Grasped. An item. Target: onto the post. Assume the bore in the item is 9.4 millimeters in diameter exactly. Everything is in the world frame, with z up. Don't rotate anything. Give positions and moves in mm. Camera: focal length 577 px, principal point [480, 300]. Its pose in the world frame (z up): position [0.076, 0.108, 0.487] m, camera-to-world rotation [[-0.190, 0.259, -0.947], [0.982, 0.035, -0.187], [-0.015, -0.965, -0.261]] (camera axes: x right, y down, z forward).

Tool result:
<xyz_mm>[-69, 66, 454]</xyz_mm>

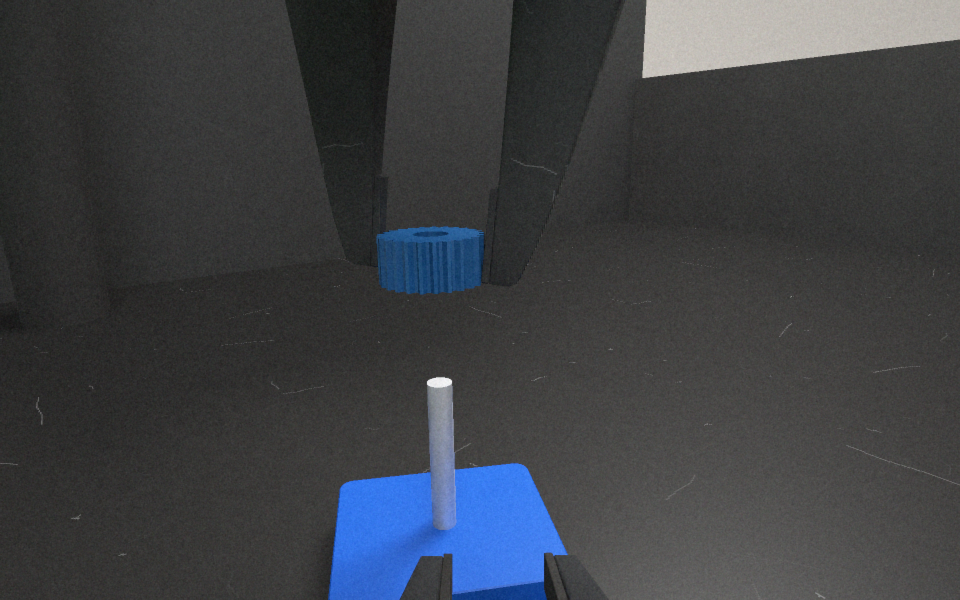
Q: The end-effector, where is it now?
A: [-69, 66, 454]
